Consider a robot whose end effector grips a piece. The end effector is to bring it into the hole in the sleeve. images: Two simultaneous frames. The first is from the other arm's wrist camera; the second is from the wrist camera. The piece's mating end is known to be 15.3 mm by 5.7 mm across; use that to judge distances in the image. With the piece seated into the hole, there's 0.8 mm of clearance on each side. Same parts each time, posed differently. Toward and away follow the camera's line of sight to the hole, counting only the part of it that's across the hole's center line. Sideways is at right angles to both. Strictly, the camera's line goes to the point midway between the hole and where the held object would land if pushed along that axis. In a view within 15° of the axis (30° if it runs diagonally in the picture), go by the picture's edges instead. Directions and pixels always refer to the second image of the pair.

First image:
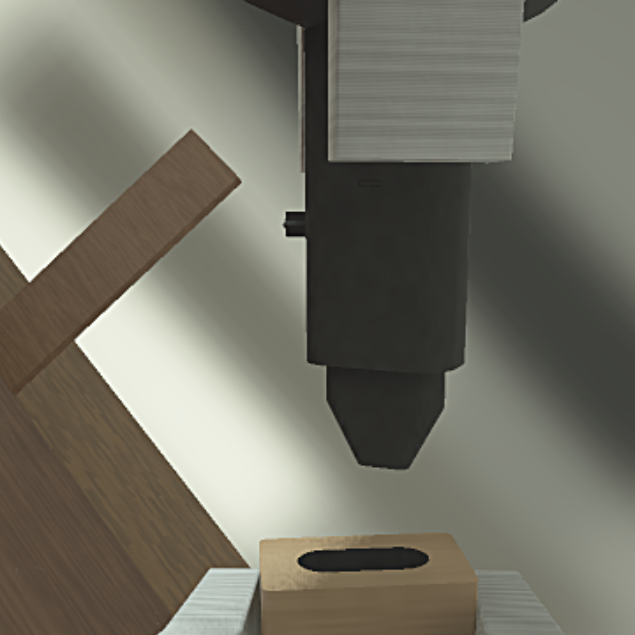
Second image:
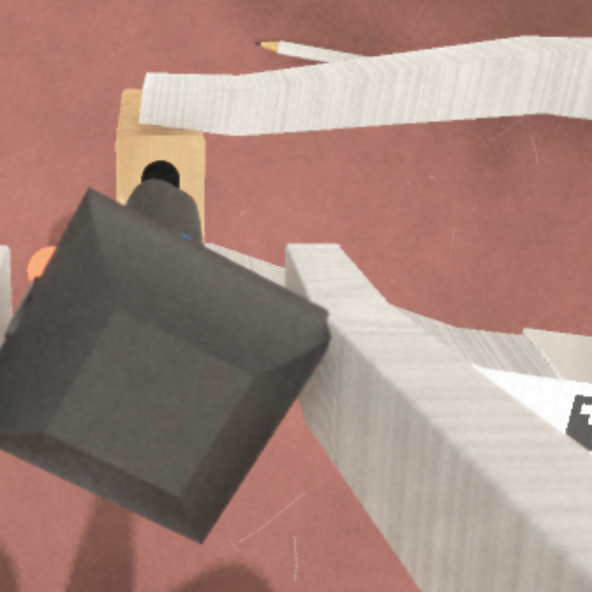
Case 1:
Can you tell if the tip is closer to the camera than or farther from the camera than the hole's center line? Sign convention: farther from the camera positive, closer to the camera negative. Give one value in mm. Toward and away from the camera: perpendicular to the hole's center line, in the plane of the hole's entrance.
-3
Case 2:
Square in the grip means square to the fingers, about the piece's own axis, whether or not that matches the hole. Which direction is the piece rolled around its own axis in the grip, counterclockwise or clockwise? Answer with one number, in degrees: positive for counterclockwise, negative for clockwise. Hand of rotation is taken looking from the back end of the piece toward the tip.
-29
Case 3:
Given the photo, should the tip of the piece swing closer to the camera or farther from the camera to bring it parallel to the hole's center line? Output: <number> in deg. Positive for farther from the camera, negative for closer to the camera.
0
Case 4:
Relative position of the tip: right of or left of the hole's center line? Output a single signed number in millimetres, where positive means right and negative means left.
-2
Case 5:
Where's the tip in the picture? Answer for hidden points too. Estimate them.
(147, 209)
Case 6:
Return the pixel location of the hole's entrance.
(160, 203)
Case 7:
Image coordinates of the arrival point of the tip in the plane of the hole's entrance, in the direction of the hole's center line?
(147, 189)
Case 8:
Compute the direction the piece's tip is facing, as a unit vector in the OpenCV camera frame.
[0.00, -0.24, 0.97]

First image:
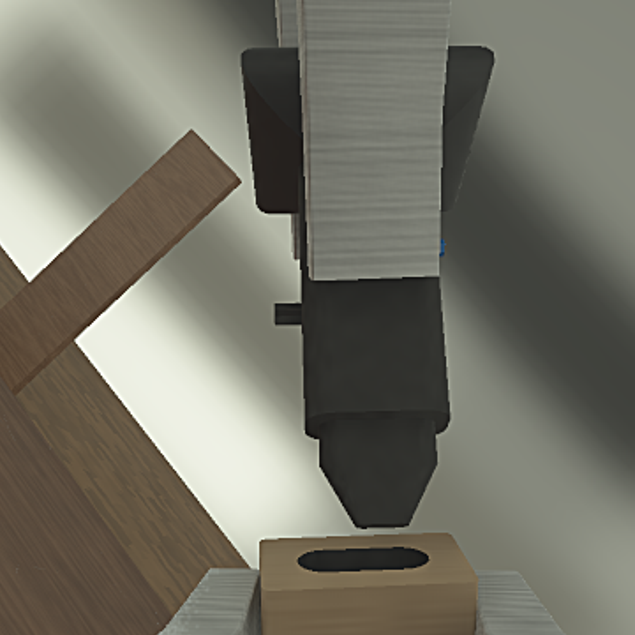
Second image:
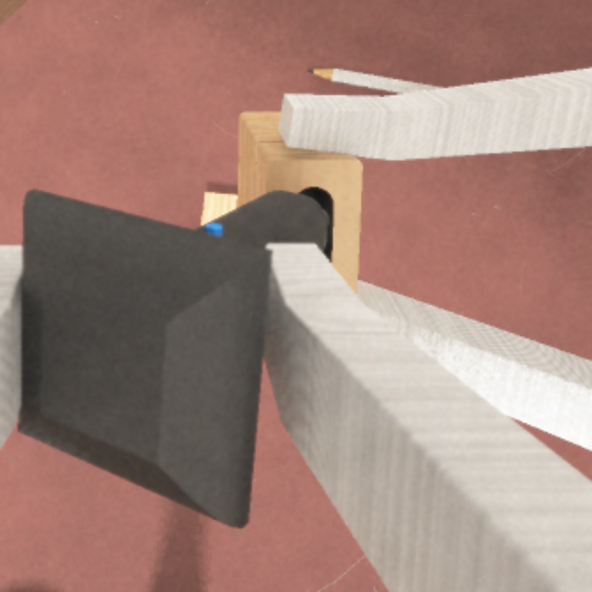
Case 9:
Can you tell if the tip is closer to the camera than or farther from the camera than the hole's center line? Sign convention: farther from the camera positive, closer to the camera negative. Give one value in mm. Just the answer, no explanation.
-2
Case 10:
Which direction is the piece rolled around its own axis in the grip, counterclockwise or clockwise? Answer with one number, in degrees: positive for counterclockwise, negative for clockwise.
-4
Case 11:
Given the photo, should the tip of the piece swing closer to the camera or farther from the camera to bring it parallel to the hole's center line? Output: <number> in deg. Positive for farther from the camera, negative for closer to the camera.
-19
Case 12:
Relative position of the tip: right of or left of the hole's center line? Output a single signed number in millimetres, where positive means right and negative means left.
2
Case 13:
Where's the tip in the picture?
(320, 228)
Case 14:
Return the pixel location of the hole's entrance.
(312, 233)
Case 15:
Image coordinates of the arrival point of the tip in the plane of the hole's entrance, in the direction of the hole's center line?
(315, 220)
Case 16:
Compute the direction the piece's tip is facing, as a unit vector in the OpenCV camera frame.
[0.55, -0.15, 0.82]

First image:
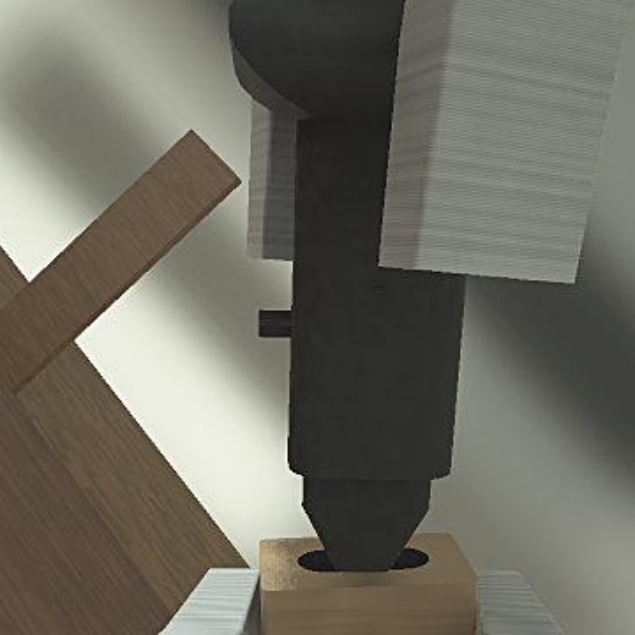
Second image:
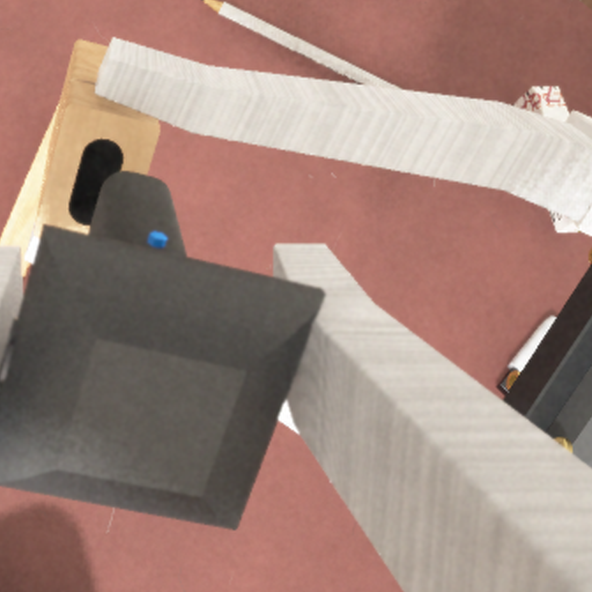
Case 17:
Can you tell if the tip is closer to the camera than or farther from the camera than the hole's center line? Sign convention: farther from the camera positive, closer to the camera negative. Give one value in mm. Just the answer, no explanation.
2
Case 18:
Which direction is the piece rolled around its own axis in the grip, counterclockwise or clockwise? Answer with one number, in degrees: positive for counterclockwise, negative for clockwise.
-16
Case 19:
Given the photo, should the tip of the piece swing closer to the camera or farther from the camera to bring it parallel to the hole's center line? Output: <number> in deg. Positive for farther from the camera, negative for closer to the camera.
-2
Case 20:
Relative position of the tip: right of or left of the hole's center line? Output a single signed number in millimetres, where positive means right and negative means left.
5
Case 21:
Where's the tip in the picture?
(123, 196)
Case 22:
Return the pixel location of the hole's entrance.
(95, 183)
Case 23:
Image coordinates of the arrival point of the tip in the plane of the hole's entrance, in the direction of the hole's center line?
(123, 193)
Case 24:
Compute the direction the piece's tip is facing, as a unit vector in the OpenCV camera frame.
[-0.07, -0.30, 0.95]

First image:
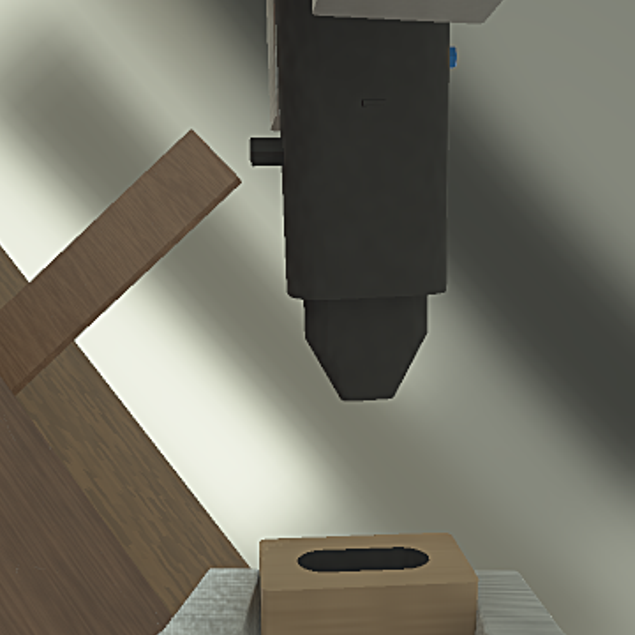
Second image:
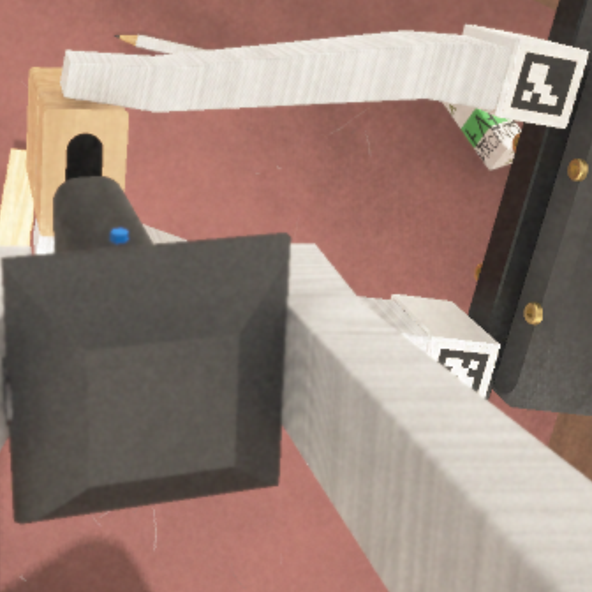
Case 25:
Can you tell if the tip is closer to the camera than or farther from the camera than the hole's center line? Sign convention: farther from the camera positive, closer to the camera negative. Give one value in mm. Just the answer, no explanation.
-2
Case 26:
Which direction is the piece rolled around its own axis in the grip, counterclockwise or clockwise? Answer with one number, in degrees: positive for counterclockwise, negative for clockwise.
0
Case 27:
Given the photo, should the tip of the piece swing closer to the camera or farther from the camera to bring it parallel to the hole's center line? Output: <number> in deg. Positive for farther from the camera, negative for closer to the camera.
2
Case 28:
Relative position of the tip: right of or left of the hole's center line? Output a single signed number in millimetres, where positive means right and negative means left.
-3
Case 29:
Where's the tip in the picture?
(77, 203)
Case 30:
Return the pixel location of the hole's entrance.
(83, 174)
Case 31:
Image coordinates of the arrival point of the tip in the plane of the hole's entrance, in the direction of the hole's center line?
(65, 170)
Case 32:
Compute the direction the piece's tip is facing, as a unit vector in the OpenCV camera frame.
[-0.21, -0.27, 0.94]

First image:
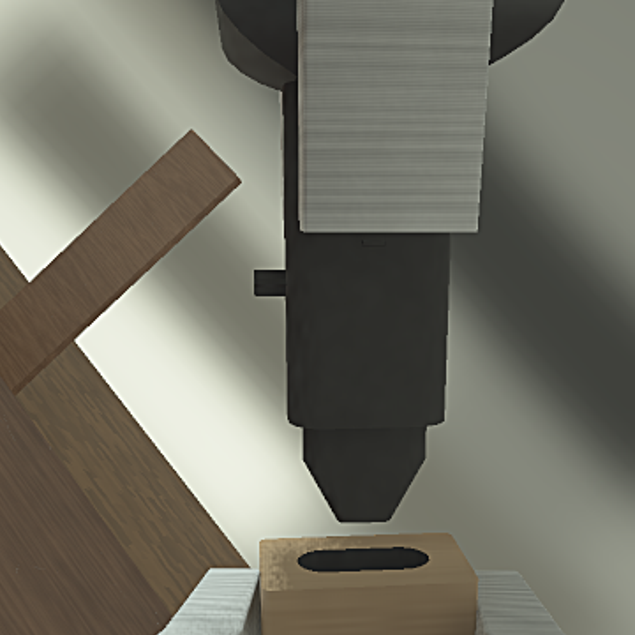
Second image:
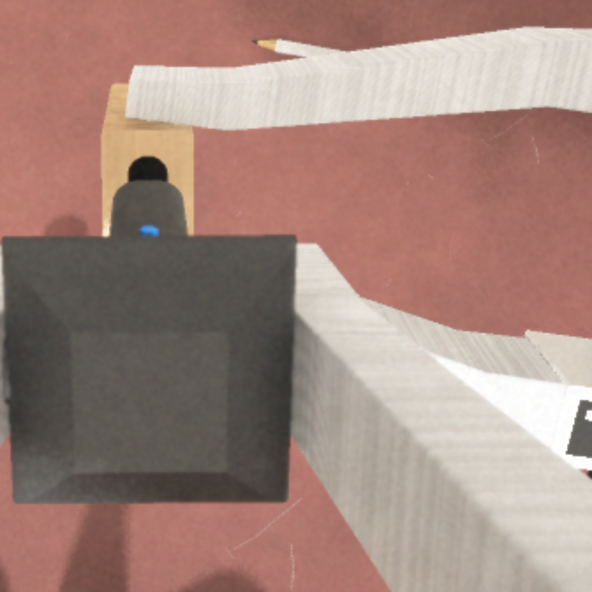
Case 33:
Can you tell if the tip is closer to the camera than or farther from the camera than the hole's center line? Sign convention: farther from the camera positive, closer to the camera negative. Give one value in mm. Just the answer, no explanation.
0
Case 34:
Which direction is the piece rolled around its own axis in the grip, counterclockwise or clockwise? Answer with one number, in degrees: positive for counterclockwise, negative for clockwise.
0
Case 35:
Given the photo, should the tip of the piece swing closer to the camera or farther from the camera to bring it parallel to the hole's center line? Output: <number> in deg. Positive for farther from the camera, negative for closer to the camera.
0
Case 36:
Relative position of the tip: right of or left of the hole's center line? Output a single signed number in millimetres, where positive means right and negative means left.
0
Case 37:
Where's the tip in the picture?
(148, 209)
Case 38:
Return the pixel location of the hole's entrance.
(147, 200)
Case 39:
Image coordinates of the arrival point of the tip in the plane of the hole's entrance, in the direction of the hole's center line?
(147, 200)
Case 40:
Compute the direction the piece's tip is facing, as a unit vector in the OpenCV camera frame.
[0.00, -0.23, 0.97]

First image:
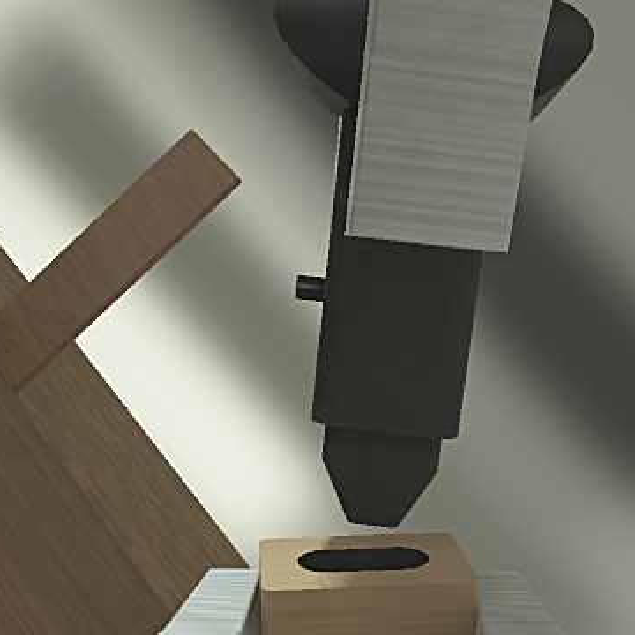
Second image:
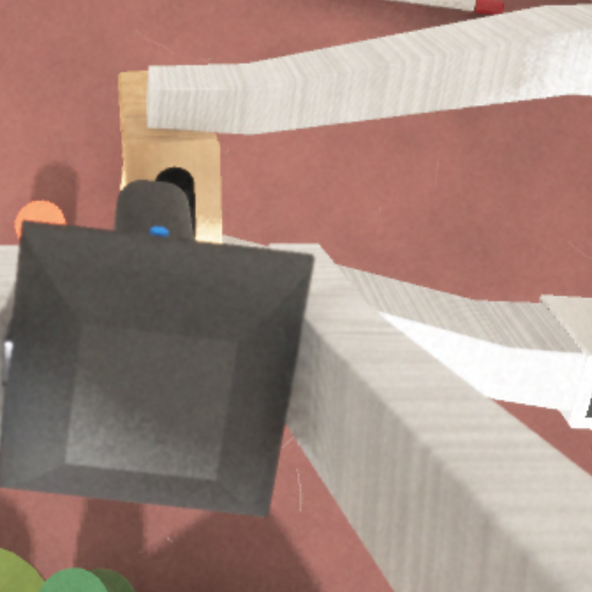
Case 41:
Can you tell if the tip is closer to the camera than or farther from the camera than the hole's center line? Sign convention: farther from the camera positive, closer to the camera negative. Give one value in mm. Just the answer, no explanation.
-2
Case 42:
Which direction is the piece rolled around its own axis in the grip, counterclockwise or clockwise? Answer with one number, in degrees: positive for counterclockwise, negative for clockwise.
-8
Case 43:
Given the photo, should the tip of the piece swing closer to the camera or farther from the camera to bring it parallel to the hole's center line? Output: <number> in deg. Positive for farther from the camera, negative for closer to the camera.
-7
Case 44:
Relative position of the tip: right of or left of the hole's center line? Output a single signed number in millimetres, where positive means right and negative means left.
-5
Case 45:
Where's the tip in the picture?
(148, 209)
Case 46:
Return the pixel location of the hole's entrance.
(175, 210)
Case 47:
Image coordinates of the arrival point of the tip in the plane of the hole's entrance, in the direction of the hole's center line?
(147, 202)
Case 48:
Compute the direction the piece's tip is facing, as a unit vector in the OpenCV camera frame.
[0.00, -0.23, 0.97]
